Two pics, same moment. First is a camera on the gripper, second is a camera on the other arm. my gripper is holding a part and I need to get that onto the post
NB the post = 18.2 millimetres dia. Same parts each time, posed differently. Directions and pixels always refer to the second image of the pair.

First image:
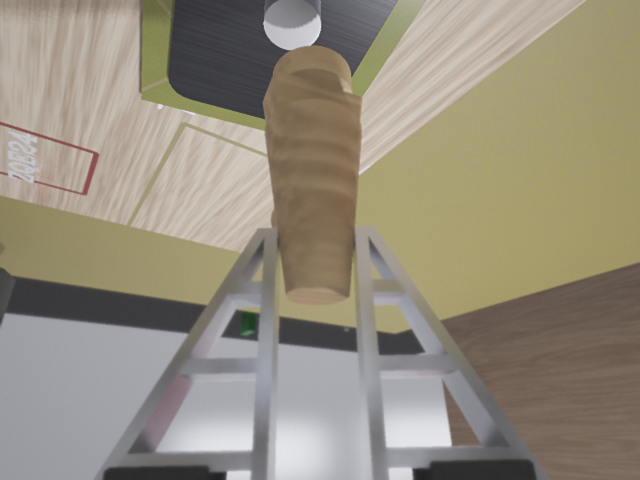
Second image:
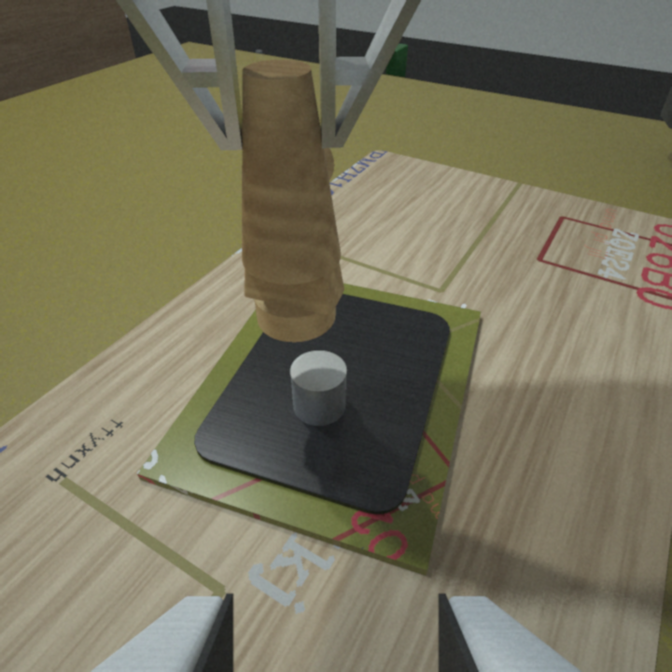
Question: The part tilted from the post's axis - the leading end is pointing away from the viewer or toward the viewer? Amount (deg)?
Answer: 0°
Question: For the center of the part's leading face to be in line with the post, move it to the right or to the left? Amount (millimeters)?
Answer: 6.0 mm right
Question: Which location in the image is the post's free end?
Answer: (318, 370)

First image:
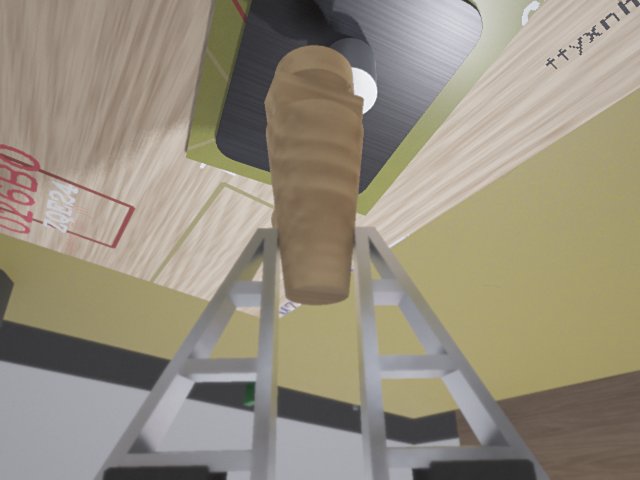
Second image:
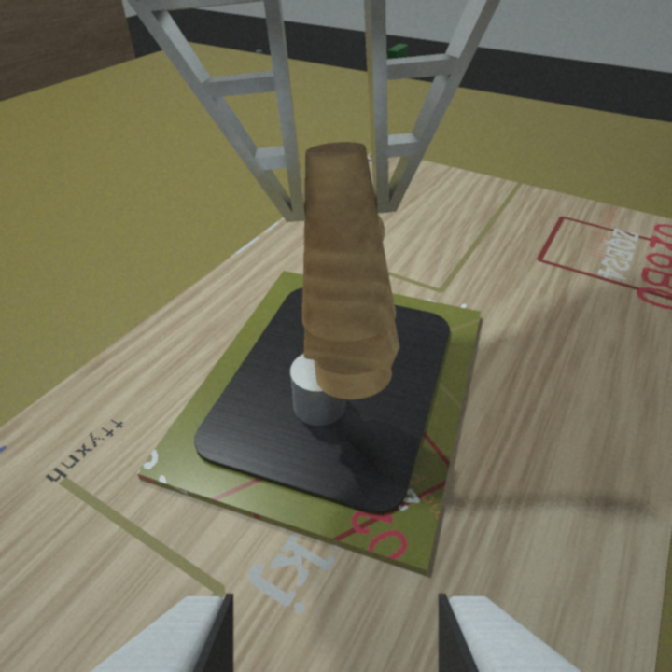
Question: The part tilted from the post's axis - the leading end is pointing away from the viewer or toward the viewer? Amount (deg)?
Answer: 10° toward
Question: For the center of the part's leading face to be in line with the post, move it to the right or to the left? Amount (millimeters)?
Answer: 11.1 mm left
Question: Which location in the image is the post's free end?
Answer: (318, 370)

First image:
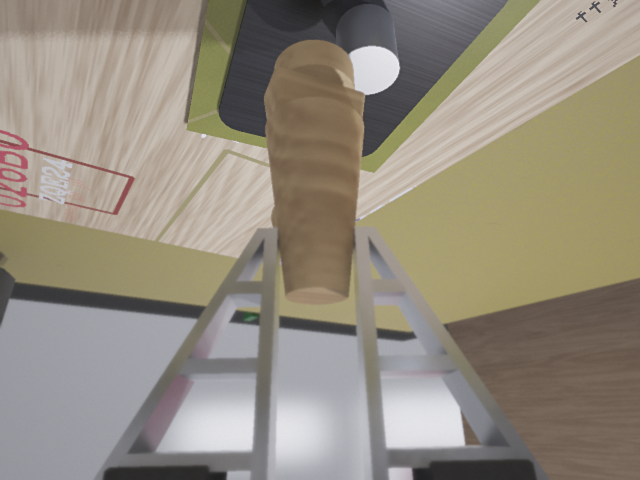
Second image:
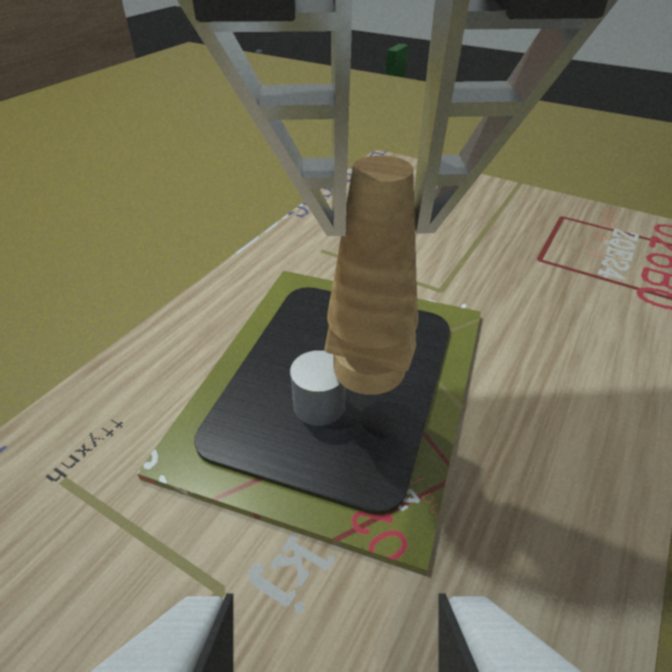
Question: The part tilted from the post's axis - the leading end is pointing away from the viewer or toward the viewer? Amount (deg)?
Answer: 0°
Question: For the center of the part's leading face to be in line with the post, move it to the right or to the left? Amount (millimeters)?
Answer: 16.3 mm left
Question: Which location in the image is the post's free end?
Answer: (318, 370)

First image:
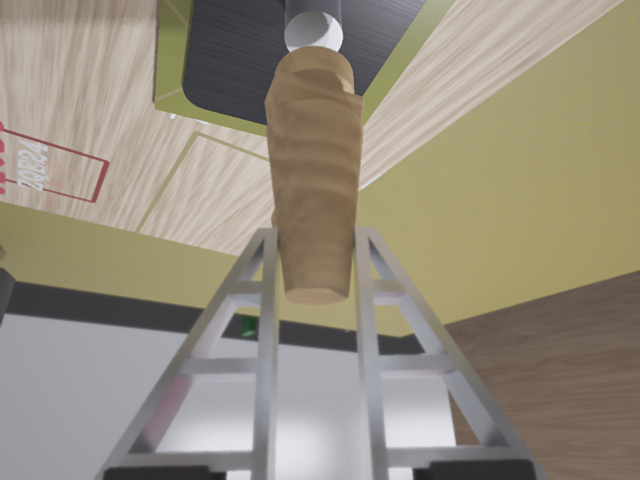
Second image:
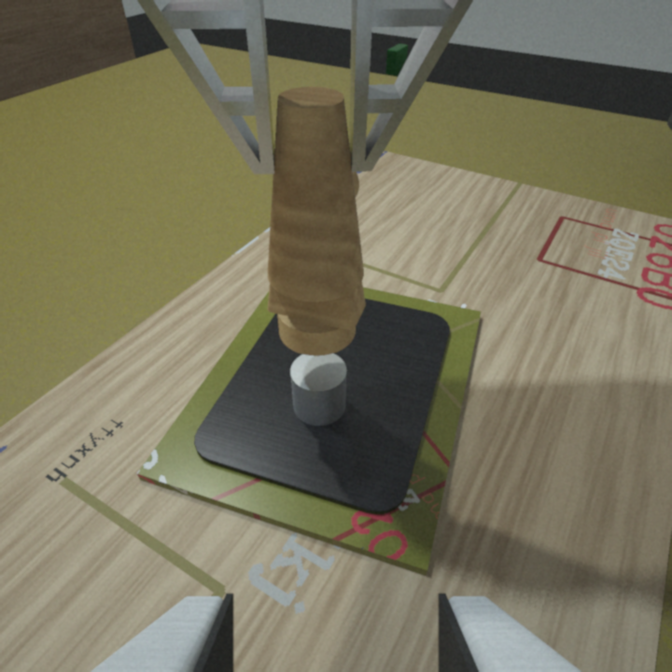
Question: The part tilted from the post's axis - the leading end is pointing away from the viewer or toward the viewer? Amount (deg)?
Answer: 0°
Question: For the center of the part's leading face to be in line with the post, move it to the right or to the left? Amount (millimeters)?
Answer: 0.0 mm
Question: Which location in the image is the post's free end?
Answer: (318, 370)

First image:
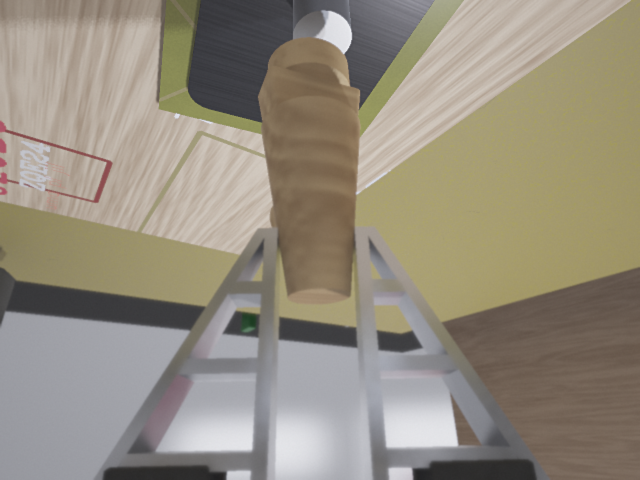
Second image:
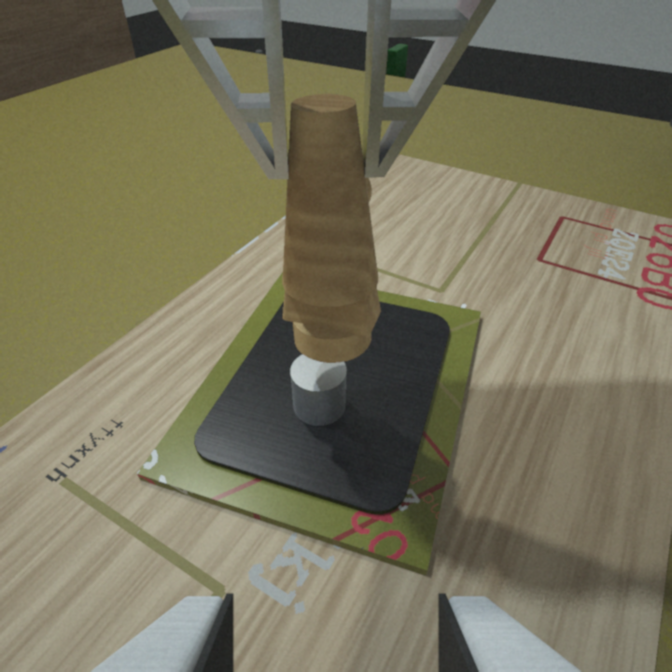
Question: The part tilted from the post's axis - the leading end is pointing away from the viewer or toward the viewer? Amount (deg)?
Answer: 3° toward
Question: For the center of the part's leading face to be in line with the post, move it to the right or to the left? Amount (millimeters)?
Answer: 4.6 mm left
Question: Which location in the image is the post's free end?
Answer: (318, 370)
